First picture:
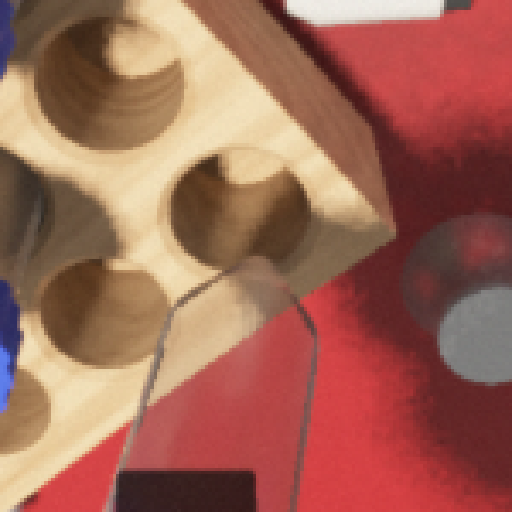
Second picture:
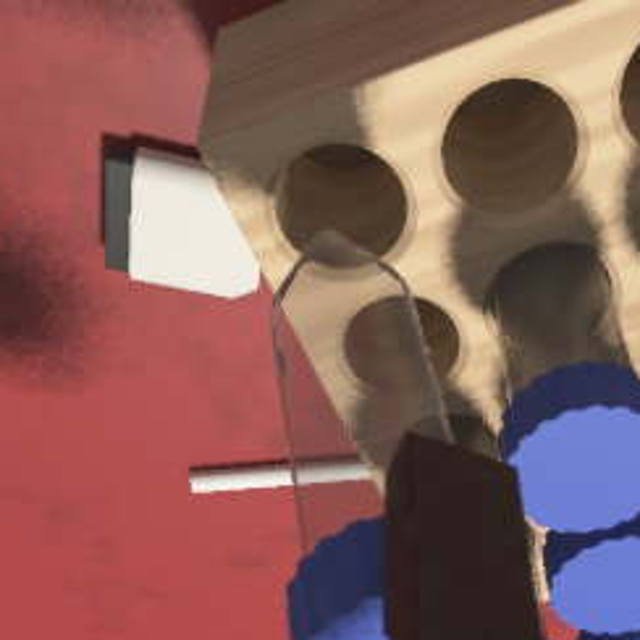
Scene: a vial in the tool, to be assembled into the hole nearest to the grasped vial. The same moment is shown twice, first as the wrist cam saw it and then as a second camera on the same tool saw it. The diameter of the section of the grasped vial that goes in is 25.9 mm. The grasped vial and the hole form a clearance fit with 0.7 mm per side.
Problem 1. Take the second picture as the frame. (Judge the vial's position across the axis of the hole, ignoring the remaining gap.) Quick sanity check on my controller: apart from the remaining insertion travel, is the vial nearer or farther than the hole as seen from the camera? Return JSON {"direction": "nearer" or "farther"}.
{"direction": "nearer"}

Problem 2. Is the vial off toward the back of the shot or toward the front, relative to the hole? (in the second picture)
Toward the front

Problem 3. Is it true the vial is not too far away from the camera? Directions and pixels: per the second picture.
Yes

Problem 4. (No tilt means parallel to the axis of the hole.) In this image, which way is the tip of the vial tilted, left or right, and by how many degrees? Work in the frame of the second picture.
Left, 7 degrees

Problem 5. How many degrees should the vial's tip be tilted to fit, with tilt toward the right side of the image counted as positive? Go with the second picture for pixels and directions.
7°

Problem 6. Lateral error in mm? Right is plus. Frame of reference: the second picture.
-3 mm

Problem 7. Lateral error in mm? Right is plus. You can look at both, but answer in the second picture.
-3 mm
